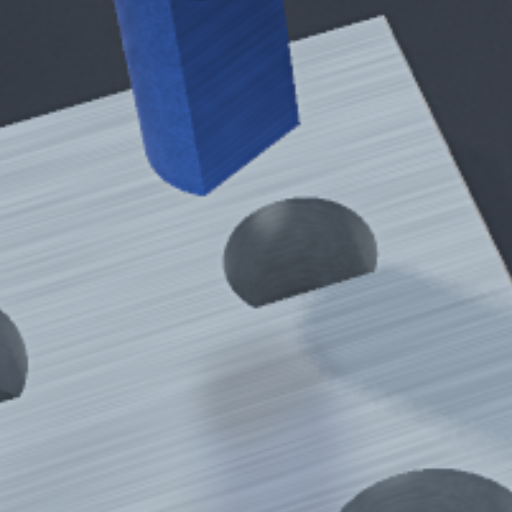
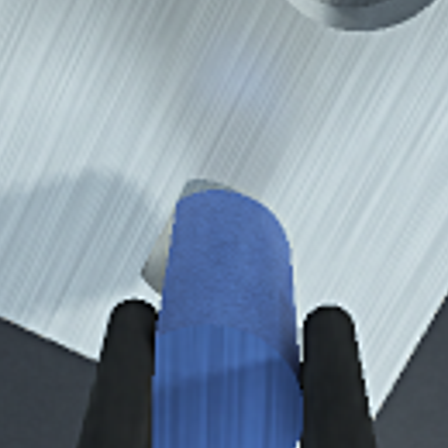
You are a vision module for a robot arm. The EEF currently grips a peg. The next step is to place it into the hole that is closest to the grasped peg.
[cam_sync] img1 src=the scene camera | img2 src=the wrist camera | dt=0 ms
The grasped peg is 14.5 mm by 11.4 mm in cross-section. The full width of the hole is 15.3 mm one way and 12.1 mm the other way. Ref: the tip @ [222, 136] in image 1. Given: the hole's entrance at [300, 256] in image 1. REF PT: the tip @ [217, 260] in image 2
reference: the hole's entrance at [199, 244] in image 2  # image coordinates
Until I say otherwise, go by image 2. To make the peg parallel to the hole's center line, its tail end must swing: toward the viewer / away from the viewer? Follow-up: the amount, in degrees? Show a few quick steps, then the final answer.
If it were straight, the peg would be seen about 19° from end-on
It's seen about 19° from end-on
Its tail end leans 19 - 19 = 0°
Final answer: 0 deg

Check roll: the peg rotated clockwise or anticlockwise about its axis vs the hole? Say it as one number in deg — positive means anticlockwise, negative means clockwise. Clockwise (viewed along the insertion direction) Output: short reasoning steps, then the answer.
Across its tip, its midline runs from [160, 258] to [275, 262]
Matched to the hole, that would run from [165, 235] to [269, 284]
So it's rolled about 25° anticlockwise
Final answer: 25

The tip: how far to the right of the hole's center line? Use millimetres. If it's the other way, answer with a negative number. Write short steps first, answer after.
Tip at [217, 260], hole at [199, 244]
Gap along the axis ≈ 19.8 mm
Pushed straight in, it lands at [221, 201]
Its miss has a component of 18.4 px to the right
Scale that way ≈ 8.92 px/mm
Offset = 18.4 / 8.92 = 2.1 mm
Final answer: 2.1

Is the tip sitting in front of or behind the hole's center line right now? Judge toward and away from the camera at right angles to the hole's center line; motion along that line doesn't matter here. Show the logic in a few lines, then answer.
Image 2: tip at [217, 260], hole at [199, 244]
Image 1: tip at [222, 136], hole at [300, 256]
Let g be the gap along the axis, d the offset away from image 2's camera, and s the offset to the right in image 2
s ≈ 2.1 mm
In image 2 it looks 1.3 mm out along the axis: 0.32 g + 0.95 d - 0.02 s = 1.3
In image 1 it looks 11.8 mm out along the axis: 0.64 g + 0.43 d + 0.64 s = 11.8
Solving: g = 19.9 mm, d = -5.3 mm
Final answer: In front
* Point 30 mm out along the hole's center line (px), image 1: [269, 41]
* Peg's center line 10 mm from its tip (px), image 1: [209, 60]
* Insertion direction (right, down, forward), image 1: [0.03, 0.53, 0.85]
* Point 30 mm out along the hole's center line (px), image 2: [189, 347]
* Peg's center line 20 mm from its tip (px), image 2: [213, 337]
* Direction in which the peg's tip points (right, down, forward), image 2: [0.02, -0.33, 0.94]
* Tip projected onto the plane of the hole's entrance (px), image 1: [245, 273]
